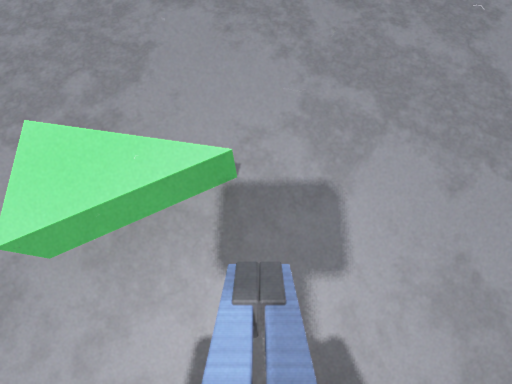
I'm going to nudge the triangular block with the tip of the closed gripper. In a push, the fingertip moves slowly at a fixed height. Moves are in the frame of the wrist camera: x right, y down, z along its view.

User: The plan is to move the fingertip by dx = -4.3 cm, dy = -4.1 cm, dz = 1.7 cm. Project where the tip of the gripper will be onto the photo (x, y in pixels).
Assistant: (154, 163)

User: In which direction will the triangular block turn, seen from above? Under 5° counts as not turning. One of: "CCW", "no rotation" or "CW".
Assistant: CCW

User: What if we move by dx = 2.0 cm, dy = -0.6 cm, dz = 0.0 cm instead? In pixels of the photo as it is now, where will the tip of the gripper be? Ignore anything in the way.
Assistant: (316, 259)

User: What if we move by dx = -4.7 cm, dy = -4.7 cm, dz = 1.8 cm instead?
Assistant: (144, 148)
